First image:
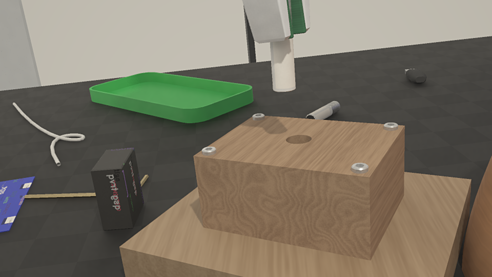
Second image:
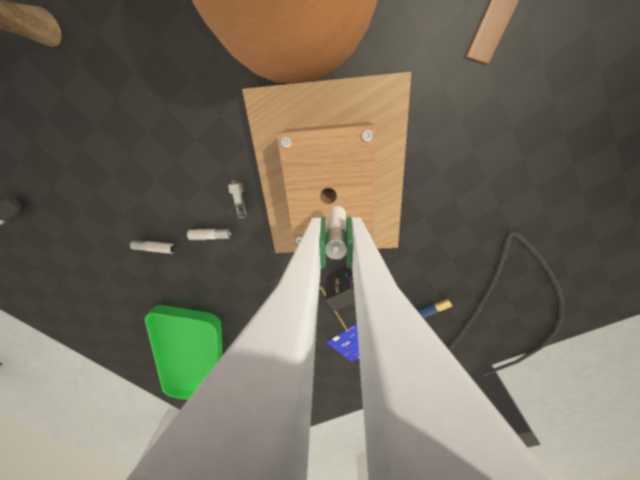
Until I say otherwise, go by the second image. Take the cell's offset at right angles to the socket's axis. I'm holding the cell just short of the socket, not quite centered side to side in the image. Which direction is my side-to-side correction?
Leftward.
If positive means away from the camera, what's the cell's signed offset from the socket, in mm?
+2 mm
